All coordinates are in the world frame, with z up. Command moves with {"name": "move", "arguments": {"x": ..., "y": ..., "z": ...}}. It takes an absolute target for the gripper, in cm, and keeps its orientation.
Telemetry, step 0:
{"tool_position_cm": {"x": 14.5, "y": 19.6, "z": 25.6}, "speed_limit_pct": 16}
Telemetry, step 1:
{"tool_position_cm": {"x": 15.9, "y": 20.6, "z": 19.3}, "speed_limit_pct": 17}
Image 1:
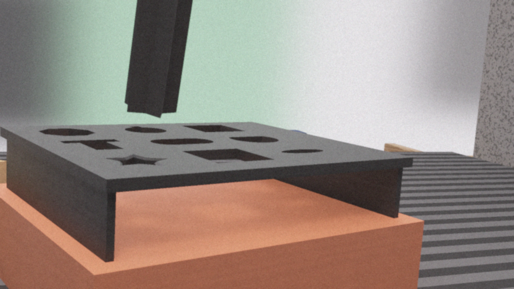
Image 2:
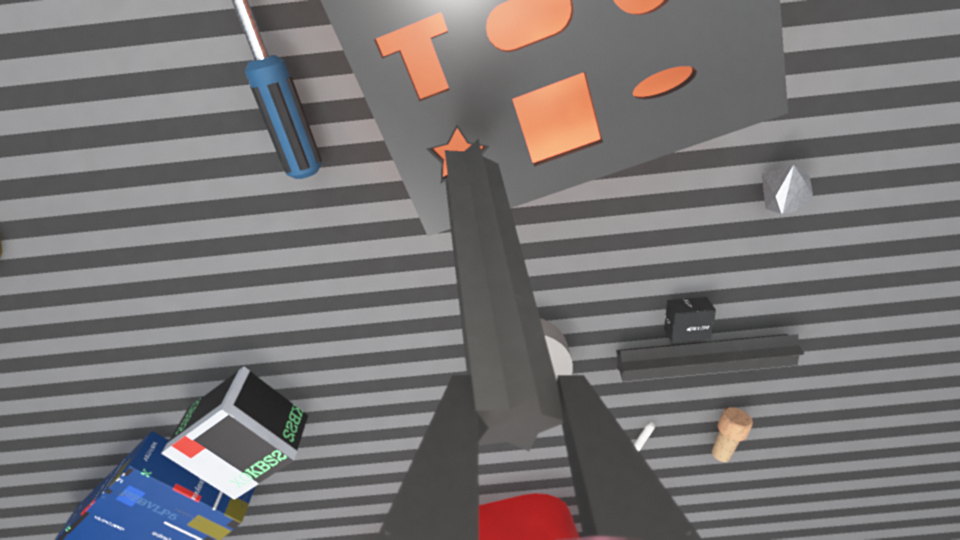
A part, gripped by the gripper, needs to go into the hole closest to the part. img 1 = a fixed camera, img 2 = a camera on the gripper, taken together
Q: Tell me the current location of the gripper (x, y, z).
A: {"x": 15.9, "y": 20.6, "z": 19.3}

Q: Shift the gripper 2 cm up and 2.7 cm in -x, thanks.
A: {"name": "move", "arguments": {"x": 13.2, "y": 20.6, "z": 21.3}}

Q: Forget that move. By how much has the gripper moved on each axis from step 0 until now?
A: {"x": 1.4, "y": 1.0, "z": -6.3}
